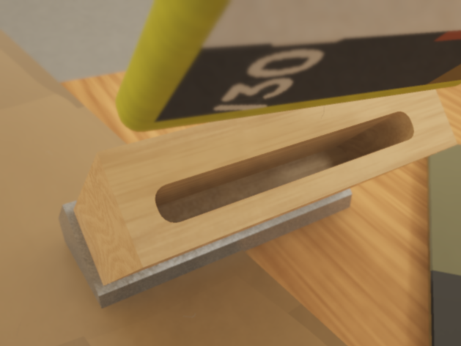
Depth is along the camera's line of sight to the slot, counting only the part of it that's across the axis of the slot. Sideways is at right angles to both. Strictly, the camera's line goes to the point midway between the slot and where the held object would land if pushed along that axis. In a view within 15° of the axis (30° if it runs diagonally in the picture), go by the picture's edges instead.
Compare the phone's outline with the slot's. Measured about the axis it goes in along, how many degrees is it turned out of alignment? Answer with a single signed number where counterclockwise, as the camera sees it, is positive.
-5.9 degrees
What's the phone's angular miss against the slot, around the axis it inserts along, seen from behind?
5.9 degrees clockwise
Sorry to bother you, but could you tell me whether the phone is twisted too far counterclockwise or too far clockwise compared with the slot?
Clockwise
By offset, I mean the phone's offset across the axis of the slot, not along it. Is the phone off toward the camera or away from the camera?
toward the camera
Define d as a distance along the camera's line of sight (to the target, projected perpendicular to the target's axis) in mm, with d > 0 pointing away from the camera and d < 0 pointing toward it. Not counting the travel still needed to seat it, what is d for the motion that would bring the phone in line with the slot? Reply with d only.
6.5
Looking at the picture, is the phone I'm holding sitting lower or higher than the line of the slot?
higher
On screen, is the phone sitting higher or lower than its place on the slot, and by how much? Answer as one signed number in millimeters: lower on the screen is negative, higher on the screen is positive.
+10.0 mm
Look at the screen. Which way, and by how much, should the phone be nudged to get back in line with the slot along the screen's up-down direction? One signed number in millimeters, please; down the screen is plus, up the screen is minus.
+10.0 mm
